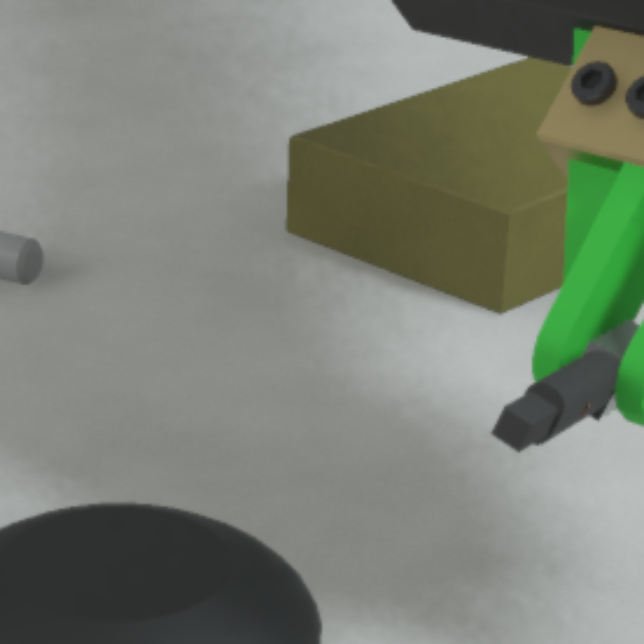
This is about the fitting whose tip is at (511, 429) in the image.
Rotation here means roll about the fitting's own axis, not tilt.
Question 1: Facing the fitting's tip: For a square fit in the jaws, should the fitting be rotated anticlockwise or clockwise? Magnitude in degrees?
anticlockwise, 19 deg
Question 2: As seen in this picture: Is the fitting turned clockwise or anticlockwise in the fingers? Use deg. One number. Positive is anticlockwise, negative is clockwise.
-19
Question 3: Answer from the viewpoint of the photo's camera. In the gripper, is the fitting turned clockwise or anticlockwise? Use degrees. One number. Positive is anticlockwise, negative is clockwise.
-19
